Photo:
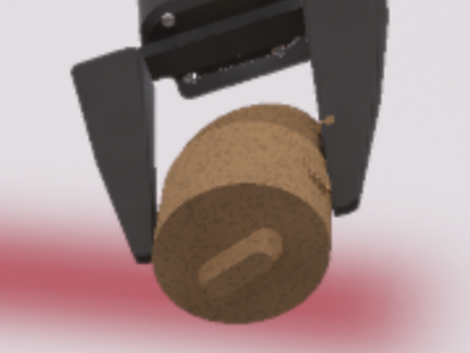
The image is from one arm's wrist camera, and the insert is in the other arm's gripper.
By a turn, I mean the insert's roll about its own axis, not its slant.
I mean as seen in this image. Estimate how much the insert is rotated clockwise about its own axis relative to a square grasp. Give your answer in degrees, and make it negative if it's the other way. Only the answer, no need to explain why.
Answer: -23

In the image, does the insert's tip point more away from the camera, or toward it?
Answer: toward
